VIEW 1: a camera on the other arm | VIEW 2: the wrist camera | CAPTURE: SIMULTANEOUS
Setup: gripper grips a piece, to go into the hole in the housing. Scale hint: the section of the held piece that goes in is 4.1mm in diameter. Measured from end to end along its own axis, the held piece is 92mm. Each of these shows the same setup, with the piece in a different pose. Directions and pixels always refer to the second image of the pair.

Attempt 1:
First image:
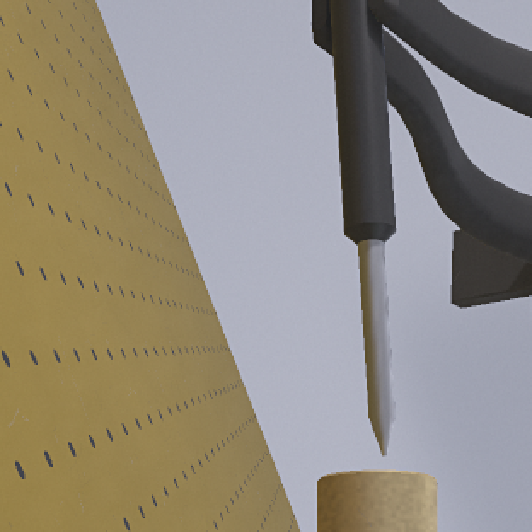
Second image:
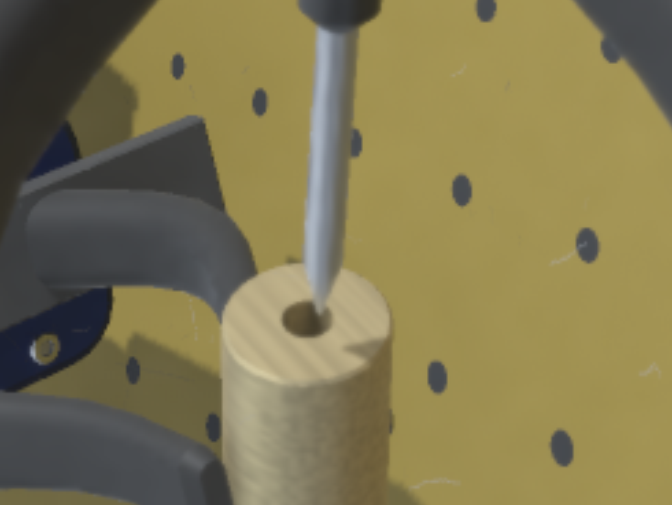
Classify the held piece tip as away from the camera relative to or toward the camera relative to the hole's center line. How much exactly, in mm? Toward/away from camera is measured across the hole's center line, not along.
3.7 mm toward
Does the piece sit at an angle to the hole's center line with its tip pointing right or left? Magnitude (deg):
2° left
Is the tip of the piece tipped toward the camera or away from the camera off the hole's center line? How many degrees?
2° toward
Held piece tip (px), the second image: [319, 312]

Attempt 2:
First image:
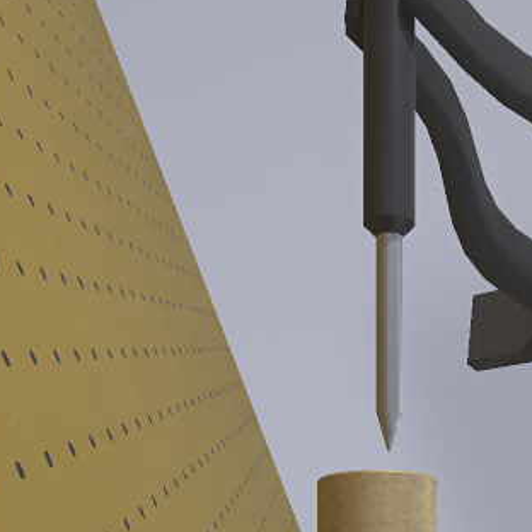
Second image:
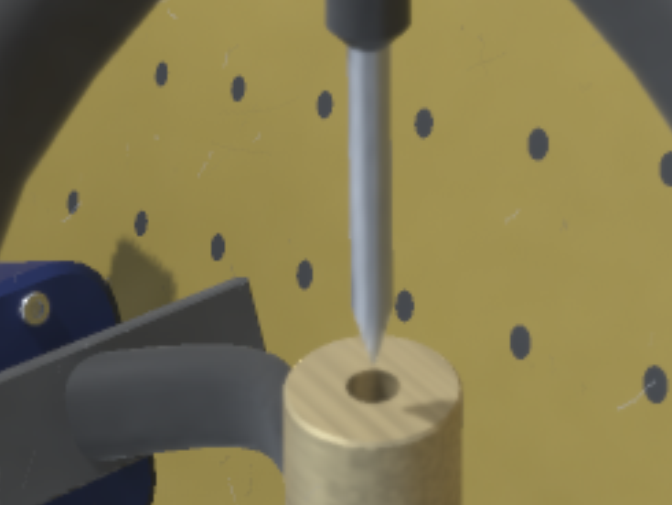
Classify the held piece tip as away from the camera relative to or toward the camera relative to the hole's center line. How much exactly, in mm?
3.2 mm toward
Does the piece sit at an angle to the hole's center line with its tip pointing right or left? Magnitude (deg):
1° right
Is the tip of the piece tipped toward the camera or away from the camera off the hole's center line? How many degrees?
0°
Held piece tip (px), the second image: [373, 361]

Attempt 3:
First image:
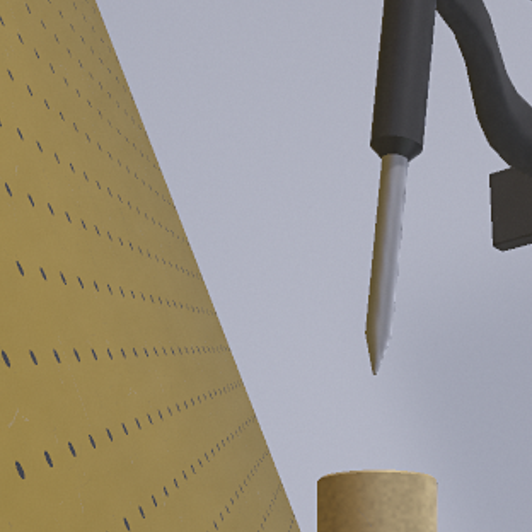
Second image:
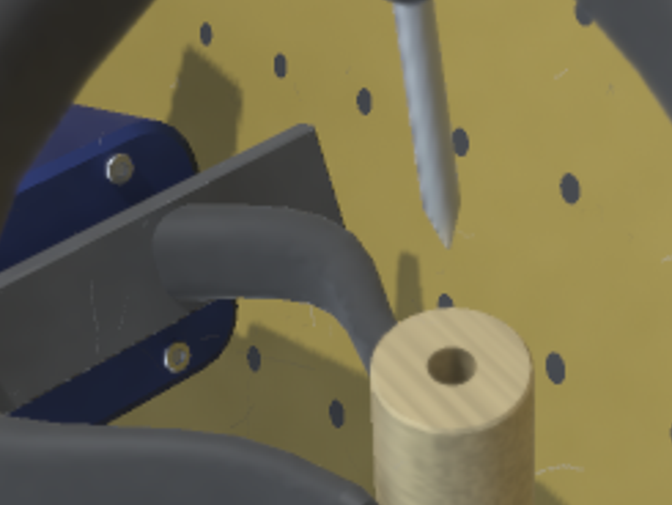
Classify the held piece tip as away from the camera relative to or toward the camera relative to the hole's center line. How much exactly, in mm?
0.6 mm away
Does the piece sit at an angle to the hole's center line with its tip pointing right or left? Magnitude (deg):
5° right
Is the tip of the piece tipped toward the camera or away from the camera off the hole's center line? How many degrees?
3° away
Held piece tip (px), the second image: [448, 247]

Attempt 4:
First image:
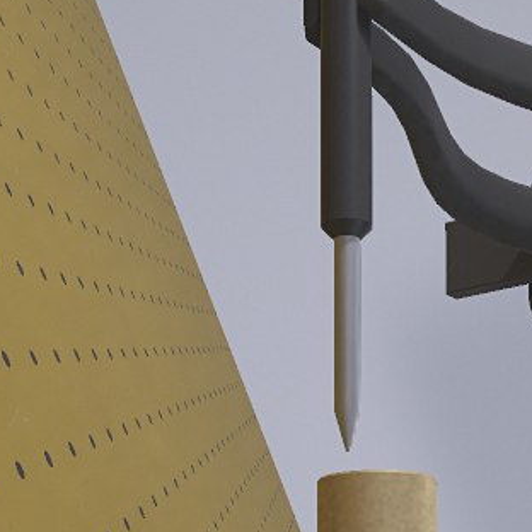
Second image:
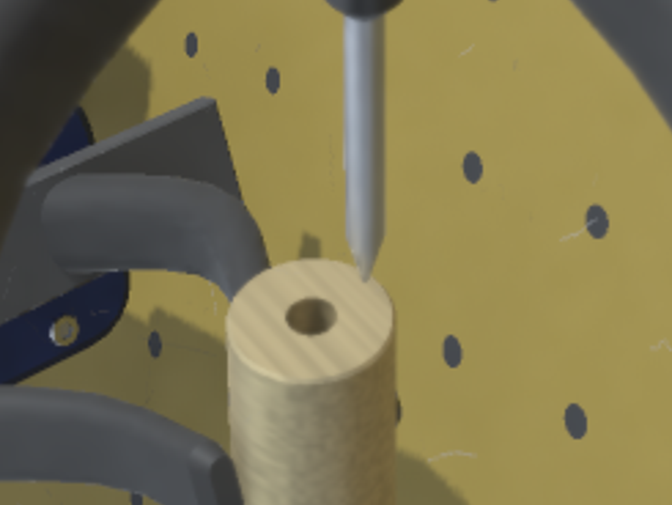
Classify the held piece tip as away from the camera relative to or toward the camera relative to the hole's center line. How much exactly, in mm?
0.4 mm toward
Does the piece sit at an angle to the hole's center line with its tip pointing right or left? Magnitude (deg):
0°
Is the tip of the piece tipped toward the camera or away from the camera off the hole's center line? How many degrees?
0°
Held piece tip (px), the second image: [365, 280]

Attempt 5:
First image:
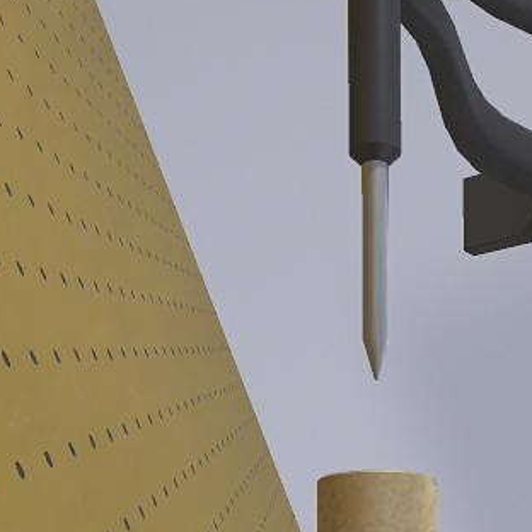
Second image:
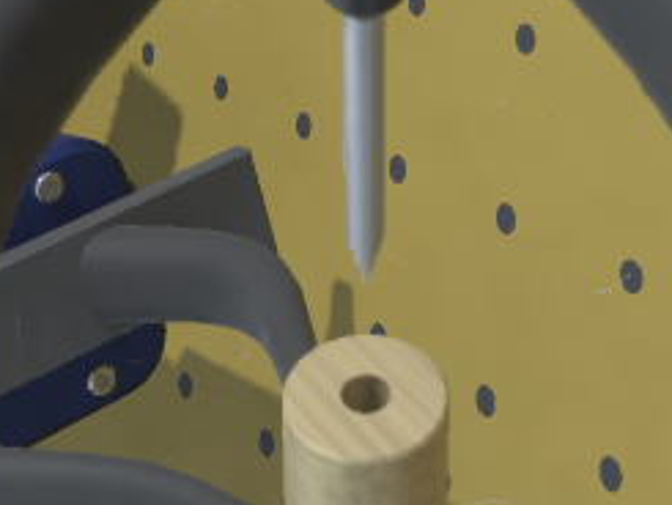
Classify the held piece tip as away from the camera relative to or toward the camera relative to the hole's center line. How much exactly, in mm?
0.0 mm
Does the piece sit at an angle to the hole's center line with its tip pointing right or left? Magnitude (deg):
0°
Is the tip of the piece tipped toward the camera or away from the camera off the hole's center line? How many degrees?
0°
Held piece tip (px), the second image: [365, 280]
